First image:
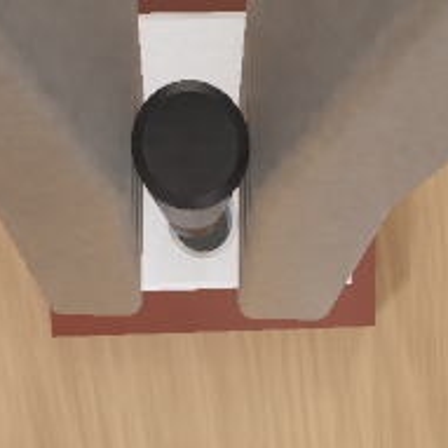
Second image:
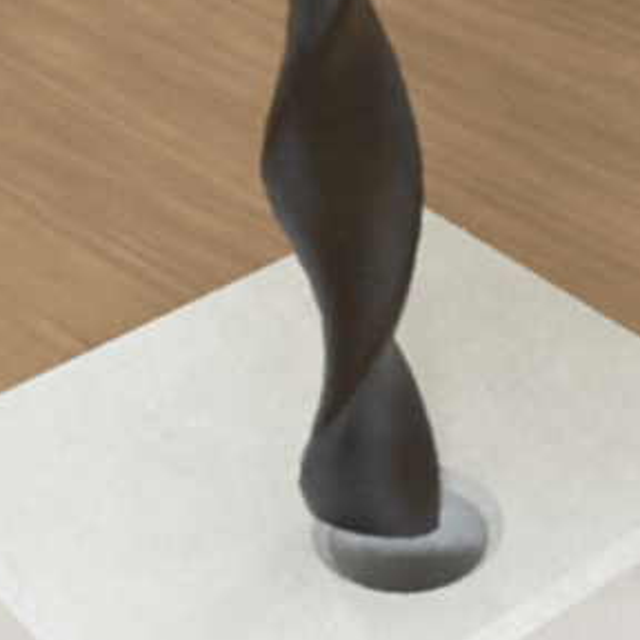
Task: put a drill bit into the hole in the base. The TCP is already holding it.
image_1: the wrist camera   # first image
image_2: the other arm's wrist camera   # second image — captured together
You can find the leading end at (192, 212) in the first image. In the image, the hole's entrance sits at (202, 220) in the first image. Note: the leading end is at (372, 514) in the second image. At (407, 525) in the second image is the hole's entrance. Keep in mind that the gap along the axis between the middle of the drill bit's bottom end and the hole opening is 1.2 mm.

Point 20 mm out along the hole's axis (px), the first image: (204, 214)
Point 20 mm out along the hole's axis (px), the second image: (390, 273)
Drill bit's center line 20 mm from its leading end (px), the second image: (349, 259)
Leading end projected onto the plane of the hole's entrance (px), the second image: (373, 528)
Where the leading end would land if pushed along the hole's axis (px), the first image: (192, 212)
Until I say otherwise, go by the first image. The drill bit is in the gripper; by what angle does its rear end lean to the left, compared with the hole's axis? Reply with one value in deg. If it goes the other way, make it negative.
0
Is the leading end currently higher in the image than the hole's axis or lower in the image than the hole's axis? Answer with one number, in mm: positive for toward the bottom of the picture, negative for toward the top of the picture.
-1.3
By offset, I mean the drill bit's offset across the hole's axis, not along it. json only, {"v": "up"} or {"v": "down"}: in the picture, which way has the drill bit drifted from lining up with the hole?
{"v": "up"}
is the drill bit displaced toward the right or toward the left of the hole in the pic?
toward the left
